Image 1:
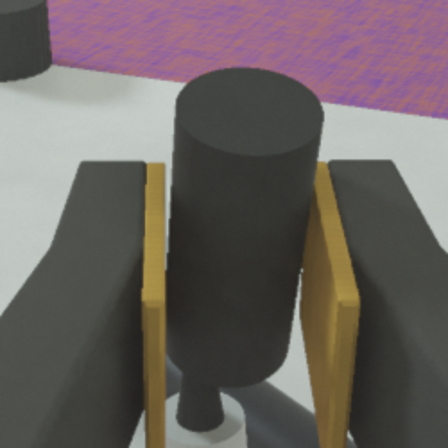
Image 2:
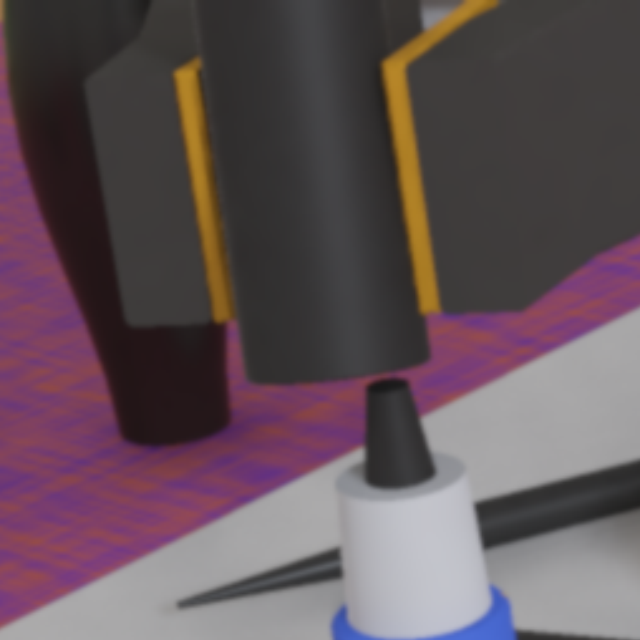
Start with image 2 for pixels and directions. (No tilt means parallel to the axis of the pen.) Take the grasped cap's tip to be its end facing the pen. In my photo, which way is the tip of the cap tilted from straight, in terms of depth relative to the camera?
Toward the camera
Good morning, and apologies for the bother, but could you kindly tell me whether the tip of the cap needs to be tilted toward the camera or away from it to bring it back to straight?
Away
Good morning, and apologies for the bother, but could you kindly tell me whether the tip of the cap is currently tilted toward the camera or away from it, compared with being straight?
Toward
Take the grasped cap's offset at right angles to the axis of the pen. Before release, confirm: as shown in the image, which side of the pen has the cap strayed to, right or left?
Left
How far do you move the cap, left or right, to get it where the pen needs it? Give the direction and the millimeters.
4.2 mm right
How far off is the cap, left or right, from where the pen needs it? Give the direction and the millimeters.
4.2 mm left
